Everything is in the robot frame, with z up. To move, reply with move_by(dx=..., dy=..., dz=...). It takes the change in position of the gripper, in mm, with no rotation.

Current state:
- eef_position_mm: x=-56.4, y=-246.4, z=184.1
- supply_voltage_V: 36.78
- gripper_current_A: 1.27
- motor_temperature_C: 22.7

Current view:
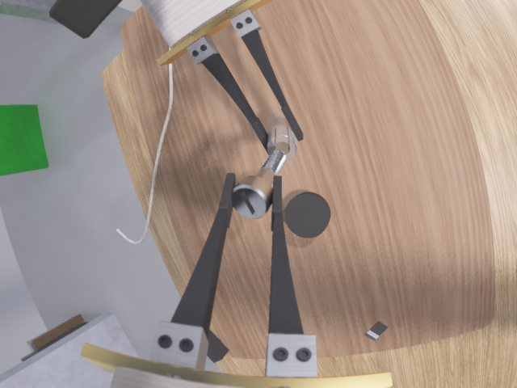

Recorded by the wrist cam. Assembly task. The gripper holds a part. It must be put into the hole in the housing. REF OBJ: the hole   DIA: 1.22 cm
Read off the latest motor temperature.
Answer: 22.7 C
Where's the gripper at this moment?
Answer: x=-56.4, y=-246.4, z=184.1
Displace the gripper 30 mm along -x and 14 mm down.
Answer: move_by(dx=-30.0, dy=0.0, dz=-14.0)
